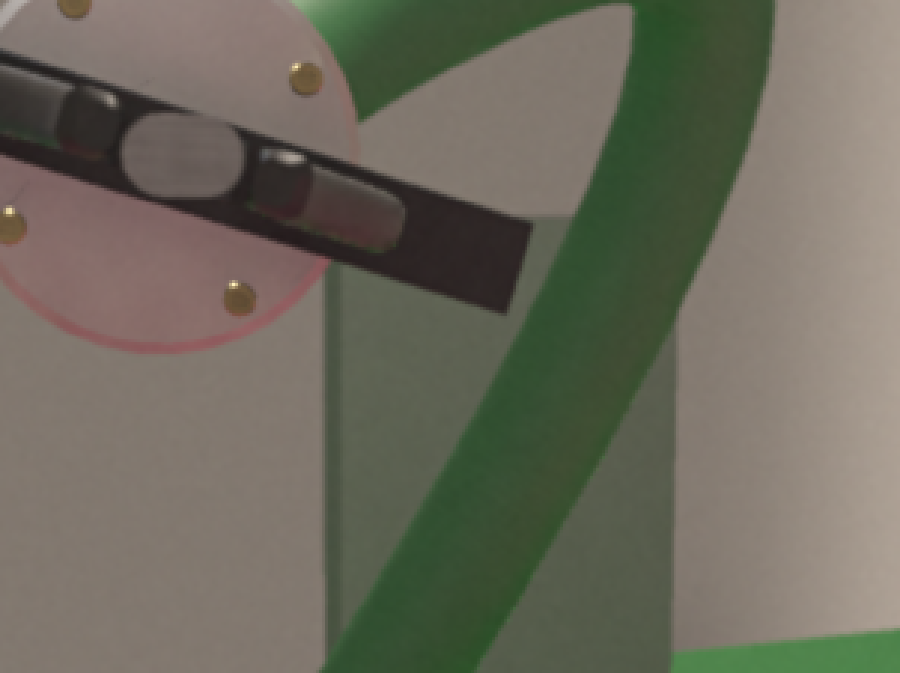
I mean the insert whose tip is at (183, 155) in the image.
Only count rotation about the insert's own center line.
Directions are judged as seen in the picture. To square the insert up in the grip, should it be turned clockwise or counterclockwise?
clockwise
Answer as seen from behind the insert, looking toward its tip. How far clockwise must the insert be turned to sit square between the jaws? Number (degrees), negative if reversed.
-17
